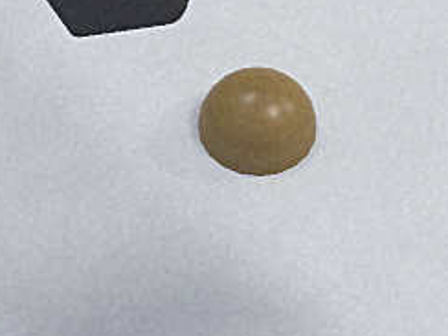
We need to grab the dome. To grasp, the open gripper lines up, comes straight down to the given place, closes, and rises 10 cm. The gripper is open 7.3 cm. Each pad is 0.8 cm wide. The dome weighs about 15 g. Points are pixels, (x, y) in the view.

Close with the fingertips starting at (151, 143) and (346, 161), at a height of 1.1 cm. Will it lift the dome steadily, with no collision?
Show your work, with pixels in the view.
Way in: clear.
The fingers overlap it by 0.6 cm from their tips.
They only catch its edge, so the first finger pushes it aside.
Answer: No.
